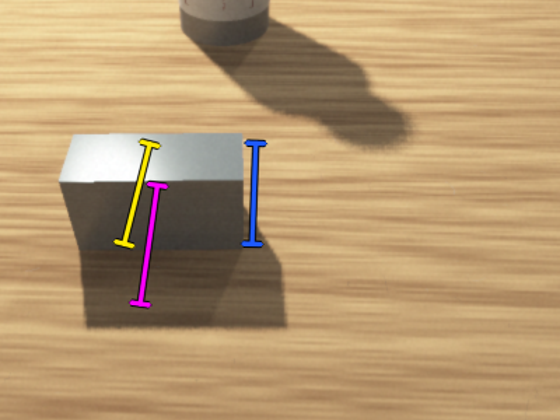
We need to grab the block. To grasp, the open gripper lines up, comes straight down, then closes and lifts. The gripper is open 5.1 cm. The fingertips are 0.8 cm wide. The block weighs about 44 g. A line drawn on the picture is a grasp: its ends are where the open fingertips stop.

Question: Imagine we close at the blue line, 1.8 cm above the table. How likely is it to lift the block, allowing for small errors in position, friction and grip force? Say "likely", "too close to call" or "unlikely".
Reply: unlikely
